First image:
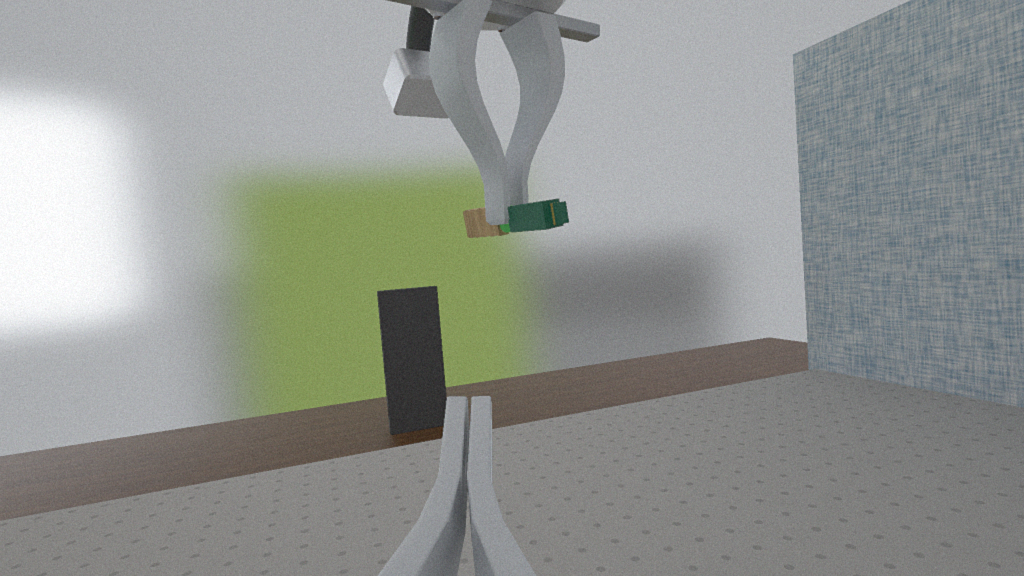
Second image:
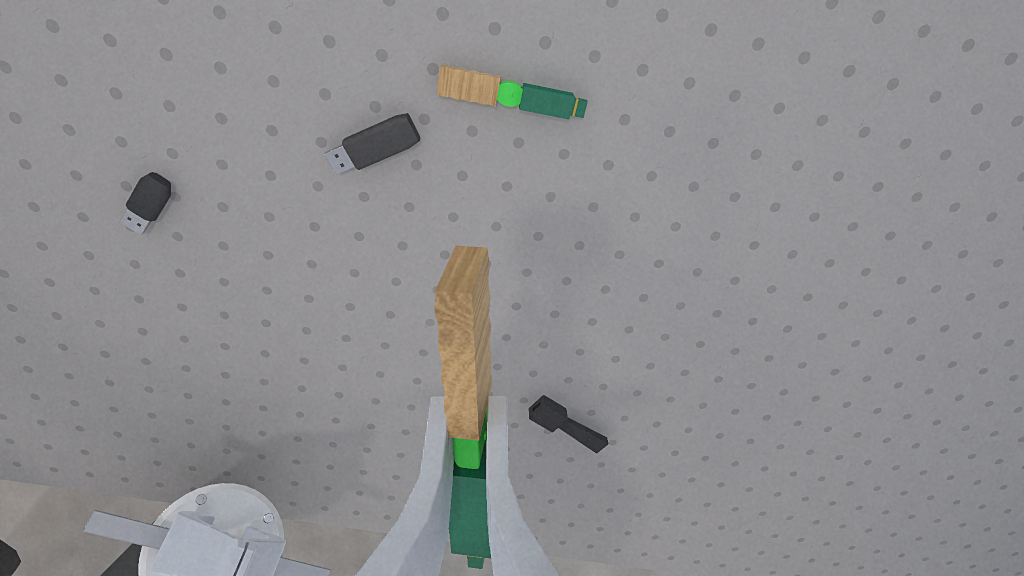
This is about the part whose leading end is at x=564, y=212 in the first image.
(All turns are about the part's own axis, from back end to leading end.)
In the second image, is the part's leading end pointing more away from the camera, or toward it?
away

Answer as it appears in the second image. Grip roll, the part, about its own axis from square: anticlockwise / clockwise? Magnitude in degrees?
9 deg clockwise

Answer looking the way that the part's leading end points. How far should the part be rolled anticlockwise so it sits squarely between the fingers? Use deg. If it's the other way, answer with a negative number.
9

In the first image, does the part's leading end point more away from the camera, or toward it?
toward
